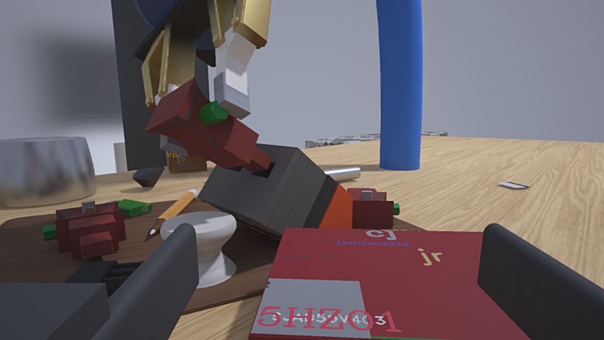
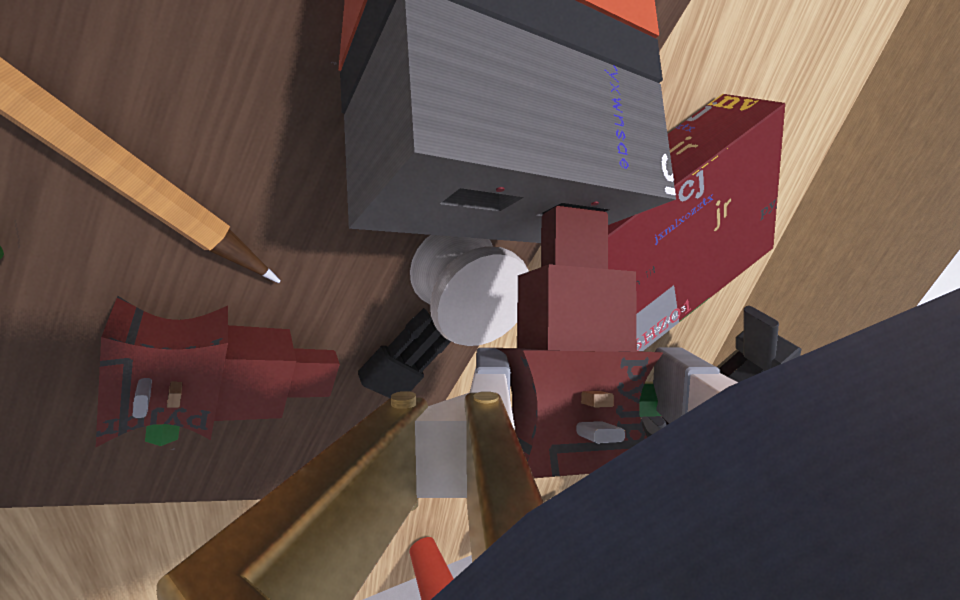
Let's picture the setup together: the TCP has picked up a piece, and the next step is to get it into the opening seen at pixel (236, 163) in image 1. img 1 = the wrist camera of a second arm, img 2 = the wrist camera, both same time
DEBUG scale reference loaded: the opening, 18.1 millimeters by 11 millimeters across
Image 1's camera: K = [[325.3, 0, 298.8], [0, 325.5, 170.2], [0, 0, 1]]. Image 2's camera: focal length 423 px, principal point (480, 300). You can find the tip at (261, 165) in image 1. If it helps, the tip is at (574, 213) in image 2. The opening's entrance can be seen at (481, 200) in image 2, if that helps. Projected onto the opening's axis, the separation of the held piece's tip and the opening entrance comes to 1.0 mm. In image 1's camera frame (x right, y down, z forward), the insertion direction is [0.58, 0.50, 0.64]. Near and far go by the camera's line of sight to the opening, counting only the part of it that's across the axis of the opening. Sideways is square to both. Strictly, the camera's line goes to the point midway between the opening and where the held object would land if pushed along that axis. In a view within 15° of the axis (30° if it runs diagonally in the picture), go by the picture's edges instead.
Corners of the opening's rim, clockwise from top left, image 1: (233, 156), (247, 158), (240, 172), (226, 168)
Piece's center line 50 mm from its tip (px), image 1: (195, 123)
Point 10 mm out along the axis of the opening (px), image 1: (226, 156)
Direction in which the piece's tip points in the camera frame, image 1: [0.66, 0.44, 0.61]
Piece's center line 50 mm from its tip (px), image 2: (573, 395)
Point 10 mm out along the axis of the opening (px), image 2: (484, 239)
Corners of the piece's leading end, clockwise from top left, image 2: (542, 214), (556, 205), (606, 212), (589, 219)
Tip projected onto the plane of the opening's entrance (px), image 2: (573, 209)
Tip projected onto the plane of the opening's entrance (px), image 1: (262, 165)
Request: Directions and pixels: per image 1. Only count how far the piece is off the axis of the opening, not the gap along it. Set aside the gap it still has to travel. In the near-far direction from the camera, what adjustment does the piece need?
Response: Move it farther from the camera.
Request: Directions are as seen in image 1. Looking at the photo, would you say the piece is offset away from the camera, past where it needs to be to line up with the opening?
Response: No
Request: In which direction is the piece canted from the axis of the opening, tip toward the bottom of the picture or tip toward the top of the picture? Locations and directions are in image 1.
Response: Up
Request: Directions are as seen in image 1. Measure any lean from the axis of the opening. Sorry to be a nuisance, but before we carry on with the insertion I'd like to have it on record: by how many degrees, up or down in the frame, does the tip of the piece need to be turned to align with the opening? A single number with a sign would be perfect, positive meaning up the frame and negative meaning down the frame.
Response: -4.9°
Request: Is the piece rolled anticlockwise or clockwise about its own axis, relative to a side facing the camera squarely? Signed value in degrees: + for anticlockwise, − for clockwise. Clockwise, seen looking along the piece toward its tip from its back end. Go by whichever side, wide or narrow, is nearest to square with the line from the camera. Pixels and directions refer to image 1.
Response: +26.4
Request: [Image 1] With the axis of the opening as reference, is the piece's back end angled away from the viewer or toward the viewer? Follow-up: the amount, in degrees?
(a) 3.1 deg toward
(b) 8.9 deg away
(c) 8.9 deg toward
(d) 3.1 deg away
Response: d
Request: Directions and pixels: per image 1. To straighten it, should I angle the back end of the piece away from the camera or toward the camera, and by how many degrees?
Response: Toward the camera, 3.1 degrees
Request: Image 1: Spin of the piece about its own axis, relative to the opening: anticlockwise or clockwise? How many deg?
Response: Anticlockwise, 13.0 deg
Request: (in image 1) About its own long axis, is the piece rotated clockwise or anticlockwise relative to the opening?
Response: Anticlockwise
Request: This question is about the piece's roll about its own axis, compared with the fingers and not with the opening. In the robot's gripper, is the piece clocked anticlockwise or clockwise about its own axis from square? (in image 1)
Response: Clockwise
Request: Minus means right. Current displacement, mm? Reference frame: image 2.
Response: -23.7 mm
